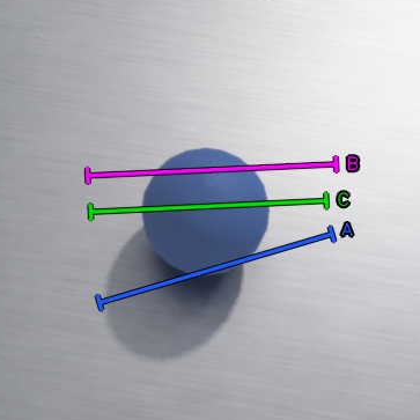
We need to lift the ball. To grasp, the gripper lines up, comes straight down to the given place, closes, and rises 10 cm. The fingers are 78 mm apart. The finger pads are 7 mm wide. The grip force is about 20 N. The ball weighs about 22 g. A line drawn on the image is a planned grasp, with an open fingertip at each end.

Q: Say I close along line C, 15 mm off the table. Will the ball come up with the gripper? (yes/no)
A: yes
